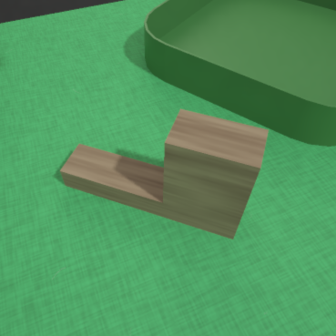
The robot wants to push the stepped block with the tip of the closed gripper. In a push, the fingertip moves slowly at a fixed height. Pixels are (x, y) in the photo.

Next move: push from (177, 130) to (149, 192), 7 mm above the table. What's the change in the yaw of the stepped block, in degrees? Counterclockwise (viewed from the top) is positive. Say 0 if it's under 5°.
23
